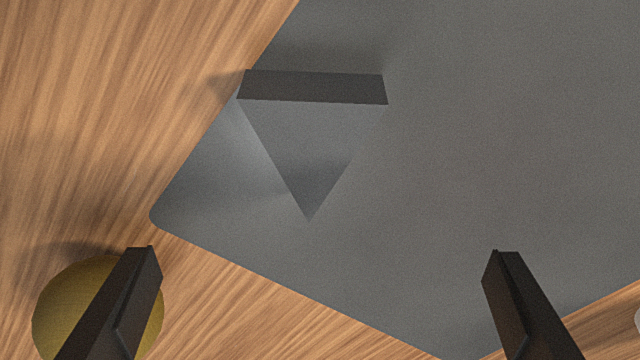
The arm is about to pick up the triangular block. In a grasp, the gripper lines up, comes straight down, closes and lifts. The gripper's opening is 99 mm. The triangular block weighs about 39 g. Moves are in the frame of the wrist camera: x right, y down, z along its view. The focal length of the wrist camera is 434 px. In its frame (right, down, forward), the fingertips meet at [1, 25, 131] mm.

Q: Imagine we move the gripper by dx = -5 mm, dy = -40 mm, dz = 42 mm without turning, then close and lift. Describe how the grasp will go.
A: It's held firmly, and lifts cleanly.

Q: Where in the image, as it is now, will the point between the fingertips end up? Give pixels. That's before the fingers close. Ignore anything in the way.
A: [308, 142]

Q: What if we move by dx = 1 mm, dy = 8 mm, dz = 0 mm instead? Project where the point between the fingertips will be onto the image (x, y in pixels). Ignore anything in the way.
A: [324, 289]

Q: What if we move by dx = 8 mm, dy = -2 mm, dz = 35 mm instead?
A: [341, 239]

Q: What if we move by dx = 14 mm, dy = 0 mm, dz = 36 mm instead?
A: [356, 245]

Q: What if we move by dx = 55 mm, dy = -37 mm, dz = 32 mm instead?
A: [468, 149]
